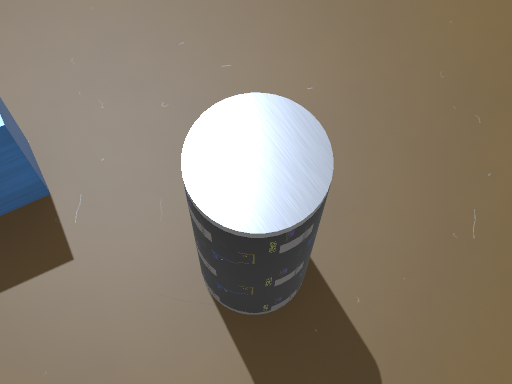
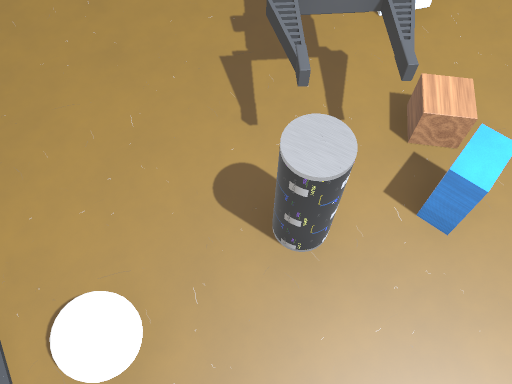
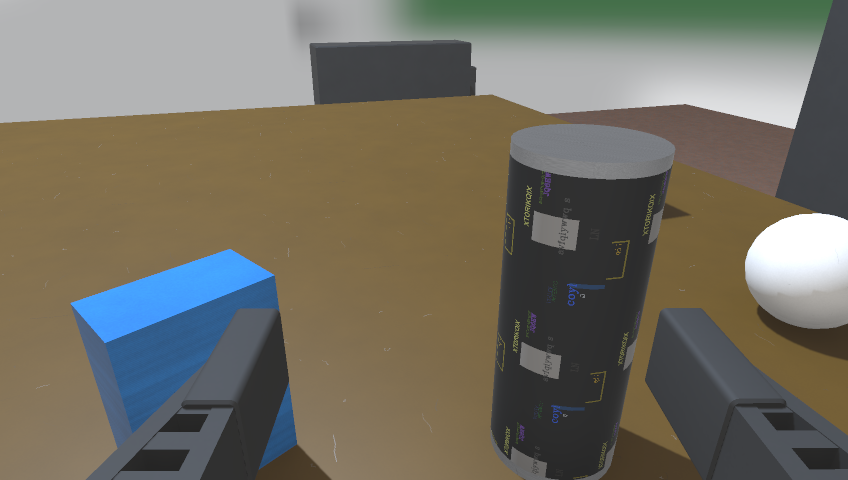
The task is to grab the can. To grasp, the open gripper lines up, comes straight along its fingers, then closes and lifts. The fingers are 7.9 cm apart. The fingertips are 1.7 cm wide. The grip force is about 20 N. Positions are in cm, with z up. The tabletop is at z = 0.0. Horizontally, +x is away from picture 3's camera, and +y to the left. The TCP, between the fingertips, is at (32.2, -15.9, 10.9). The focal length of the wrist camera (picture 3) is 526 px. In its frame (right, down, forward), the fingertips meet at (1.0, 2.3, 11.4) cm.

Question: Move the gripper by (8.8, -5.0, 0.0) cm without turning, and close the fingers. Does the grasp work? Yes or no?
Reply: Yes

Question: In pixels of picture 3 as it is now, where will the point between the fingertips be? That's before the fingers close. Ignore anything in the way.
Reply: (585, 202)
